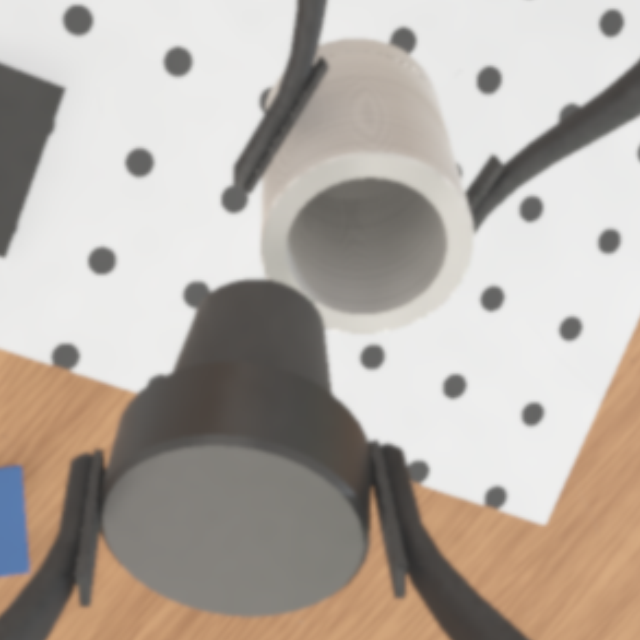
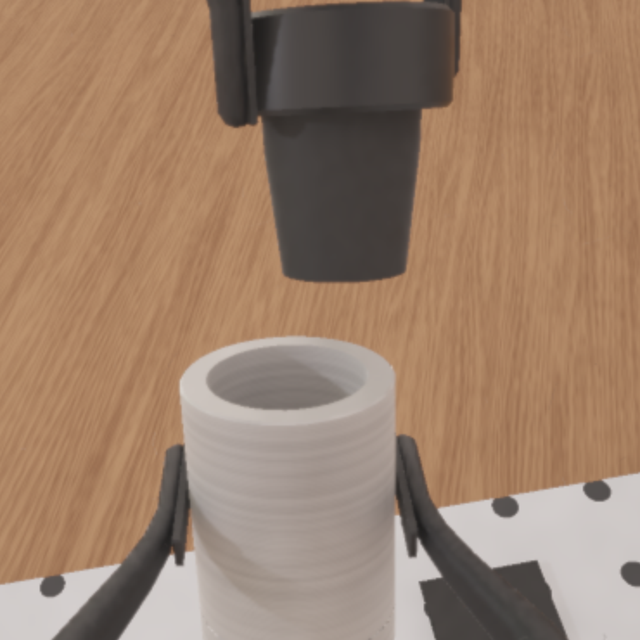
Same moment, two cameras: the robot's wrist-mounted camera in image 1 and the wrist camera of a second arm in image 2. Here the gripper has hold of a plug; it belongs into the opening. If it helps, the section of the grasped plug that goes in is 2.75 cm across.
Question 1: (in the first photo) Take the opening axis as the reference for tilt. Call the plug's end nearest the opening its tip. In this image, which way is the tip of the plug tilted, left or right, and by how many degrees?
Right, 4 degrees
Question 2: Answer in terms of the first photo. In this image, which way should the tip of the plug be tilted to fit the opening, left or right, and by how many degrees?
Left, 4 degrees
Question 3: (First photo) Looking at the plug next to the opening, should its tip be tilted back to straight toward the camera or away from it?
Its tip should be tilted back away from the camera.
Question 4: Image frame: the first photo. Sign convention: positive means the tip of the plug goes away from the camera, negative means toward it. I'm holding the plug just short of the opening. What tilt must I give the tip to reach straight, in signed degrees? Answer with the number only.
5
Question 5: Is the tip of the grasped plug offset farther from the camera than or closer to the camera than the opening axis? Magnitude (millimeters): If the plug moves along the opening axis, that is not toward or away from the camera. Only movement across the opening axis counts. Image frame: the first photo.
7.5 mm farther
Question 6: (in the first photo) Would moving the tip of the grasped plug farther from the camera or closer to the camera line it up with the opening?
Closer
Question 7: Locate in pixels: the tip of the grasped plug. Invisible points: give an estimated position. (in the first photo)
[258, 330]
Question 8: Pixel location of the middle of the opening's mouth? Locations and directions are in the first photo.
[366, 248]
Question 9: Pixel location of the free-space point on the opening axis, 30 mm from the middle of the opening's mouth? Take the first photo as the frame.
[377, 350]
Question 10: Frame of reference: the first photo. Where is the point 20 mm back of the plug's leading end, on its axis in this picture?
[247, 413]
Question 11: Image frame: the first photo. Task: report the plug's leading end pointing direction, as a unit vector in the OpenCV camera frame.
[0.14, -0.63, 0.76]
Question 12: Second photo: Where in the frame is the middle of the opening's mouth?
[286, 374]
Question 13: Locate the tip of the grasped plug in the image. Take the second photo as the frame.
[343, 271]
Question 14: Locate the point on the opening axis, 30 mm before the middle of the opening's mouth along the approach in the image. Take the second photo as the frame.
[278, 202]
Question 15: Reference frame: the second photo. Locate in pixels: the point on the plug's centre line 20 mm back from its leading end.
[341, 160]
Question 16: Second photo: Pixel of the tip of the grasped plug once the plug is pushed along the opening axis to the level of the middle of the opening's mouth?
[345, 336]
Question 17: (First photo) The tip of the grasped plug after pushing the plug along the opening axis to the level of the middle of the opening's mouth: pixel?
[260, 289]
